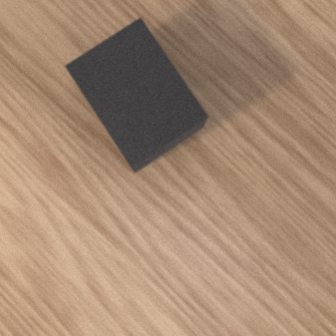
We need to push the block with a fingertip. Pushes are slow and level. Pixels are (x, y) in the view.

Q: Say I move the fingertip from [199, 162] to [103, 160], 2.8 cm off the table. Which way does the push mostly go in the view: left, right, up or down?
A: left

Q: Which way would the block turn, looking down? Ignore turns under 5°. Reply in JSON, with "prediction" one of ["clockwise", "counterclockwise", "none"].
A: {"prediction": "clockwise"}
